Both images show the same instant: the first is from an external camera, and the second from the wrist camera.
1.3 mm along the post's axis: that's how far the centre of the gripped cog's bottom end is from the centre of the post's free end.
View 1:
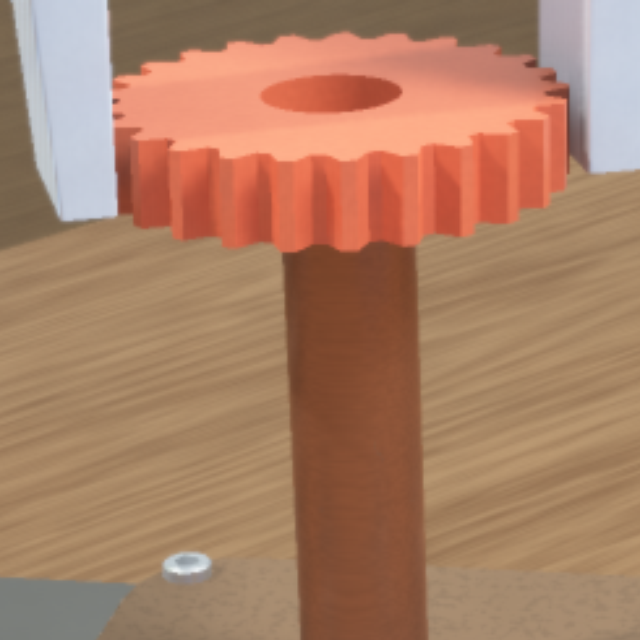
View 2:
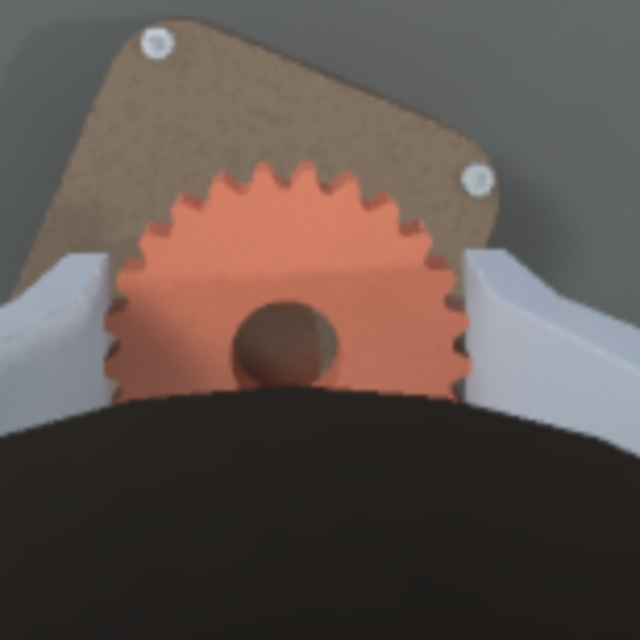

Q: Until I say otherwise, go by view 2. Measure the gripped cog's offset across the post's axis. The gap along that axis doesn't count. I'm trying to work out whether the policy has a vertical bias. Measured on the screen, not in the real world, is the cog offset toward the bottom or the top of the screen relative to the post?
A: Top

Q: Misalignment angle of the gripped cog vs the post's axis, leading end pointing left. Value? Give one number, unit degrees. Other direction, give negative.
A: -1

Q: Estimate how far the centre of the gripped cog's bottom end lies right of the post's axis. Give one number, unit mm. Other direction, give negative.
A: 1.8

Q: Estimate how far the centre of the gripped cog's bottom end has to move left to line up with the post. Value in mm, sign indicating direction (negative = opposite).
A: 1.8
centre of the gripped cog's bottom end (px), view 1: (332, 179)
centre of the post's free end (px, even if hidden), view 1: (346, 180)
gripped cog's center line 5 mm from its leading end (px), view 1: (331, 125)
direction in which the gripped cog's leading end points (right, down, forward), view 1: [0.06, 0.91, 0.41]
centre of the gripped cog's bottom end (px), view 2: (286, 338)
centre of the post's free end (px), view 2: (270, 361)
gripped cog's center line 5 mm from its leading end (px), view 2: (286, 349)
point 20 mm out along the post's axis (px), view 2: (272, 413)
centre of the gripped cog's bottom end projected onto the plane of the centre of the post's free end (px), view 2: (285, 335)
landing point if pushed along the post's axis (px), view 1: (333, 192)

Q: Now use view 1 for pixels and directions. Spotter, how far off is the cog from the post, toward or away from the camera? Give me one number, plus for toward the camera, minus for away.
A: +3.3 mm

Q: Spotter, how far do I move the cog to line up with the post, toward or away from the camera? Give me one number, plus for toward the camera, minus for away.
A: -3.3 mm
